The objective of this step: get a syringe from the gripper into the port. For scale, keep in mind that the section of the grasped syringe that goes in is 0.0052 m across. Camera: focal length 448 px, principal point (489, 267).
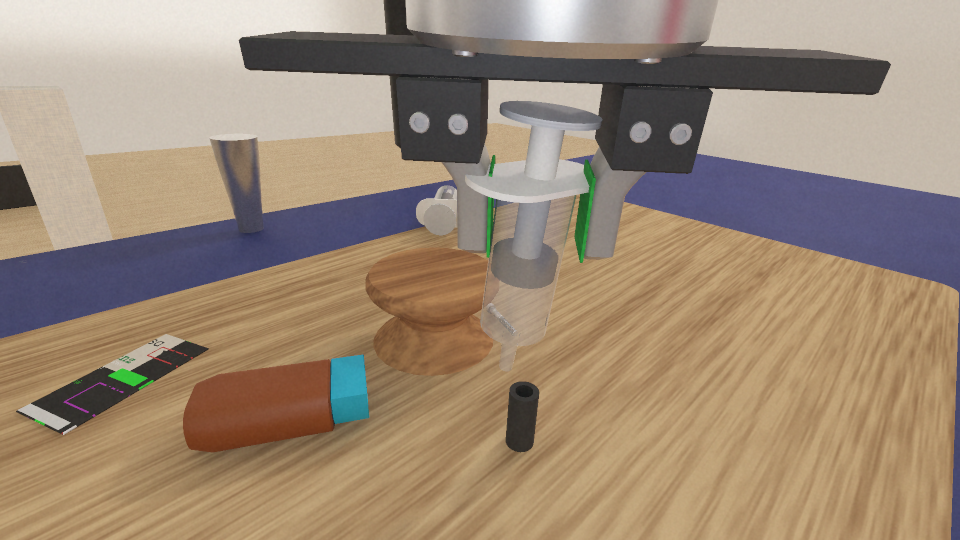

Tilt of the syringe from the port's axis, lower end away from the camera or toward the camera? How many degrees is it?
away, 4.1°
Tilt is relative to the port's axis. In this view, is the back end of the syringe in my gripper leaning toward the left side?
No
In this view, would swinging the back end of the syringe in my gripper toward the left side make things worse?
No
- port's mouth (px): (524, 391)
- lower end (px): (505, 366)
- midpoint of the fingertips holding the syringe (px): (533, 247)
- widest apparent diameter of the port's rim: 18 px
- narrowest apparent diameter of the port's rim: 12 px
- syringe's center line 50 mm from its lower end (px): (531, 219)
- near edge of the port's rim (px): (524, 397)
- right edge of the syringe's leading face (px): (512, 367)
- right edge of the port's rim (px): (533, 392)
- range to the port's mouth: 14.9 cm
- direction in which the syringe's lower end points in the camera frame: [-0.12, 0.87, 0.49]
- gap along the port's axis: 8.8 mm
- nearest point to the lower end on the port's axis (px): (526, 368)
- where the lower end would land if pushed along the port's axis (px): (504, 389)
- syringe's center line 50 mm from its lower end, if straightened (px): (516, 213)
